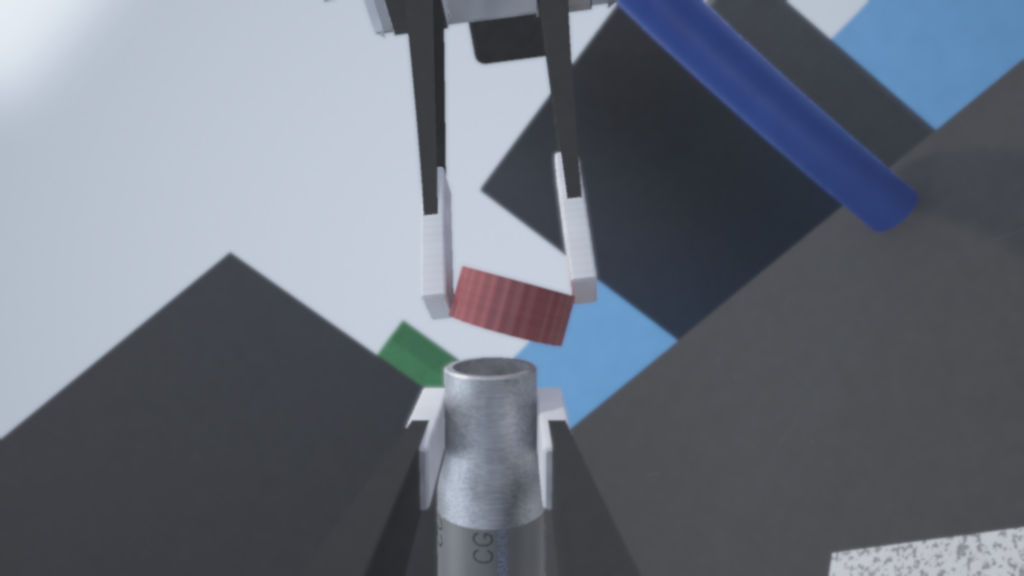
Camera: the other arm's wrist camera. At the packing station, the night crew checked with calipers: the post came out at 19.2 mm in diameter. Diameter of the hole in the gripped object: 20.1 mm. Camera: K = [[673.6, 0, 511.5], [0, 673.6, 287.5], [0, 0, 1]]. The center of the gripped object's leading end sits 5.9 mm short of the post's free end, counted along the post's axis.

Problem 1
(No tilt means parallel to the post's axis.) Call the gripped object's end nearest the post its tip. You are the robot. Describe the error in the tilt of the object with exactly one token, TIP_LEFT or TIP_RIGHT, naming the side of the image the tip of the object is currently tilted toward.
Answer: TIP_LEFT
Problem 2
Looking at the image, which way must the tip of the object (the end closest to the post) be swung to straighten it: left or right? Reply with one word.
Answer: right
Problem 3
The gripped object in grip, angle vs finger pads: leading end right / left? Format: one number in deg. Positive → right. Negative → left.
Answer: -21.5
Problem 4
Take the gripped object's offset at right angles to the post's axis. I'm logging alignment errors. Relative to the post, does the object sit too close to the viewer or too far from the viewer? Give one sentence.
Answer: It sits too far from the viewer.
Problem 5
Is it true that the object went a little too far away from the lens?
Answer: Yes
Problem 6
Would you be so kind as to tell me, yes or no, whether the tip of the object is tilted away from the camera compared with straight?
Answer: No
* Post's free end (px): [490, 366]
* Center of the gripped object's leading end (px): [505, 330]
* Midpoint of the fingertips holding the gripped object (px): [510, 300]
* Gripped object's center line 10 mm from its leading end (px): [517, 286]
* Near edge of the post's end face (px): [490, 377]
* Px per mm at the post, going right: 4.8
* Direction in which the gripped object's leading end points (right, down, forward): [-0.26, 0.96, 0.01]
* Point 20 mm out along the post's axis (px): [490, 269]
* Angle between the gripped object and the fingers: 35.9°
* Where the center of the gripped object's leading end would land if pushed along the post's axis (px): [505, 356]
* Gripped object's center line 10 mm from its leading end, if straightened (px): [505, 284]
